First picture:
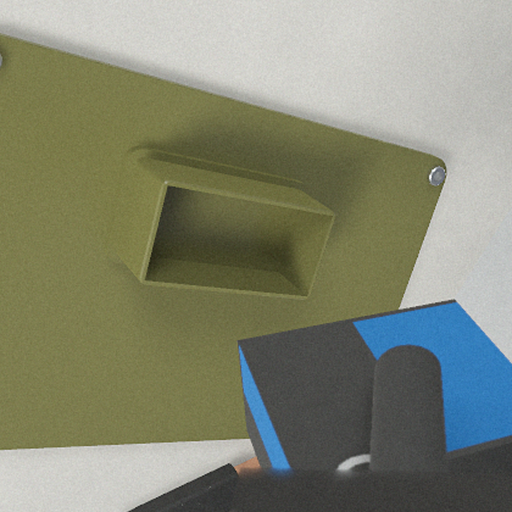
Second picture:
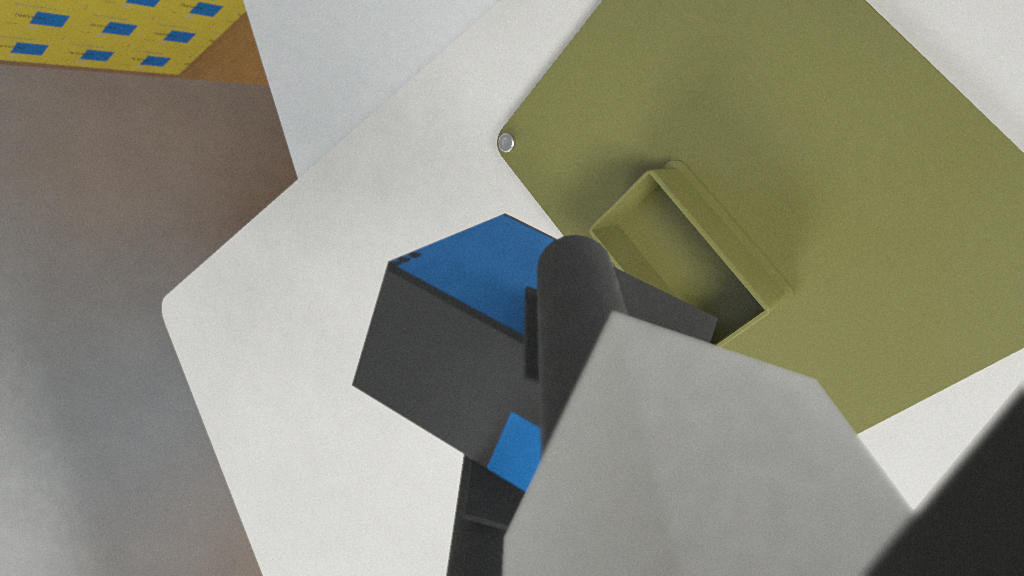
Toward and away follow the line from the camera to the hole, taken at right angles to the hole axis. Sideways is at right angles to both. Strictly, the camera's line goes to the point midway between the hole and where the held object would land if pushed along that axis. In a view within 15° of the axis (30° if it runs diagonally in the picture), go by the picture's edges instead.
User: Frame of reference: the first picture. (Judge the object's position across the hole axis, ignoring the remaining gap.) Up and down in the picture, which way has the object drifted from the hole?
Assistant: Down
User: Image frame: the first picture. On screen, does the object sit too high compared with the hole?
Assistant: No
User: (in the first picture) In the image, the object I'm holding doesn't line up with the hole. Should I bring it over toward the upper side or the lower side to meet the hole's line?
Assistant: upper
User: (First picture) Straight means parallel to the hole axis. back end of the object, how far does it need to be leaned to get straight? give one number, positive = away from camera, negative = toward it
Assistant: +6°
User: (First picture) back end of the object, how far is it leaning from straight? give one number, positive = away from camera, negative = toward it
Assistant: -6°
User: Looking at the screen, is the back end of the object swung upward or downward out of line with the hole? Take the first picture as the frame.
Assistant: downward
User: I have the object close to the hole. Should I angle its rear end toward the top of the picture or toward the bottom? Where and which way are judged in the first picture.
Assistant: Top
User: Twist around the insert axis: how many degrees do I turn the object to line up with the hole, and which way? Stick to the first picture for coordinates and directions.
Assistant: 22°, clockwise
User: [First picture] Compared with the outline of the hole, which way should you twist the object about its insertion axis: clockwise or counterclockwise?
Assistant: Twist it clockwise.
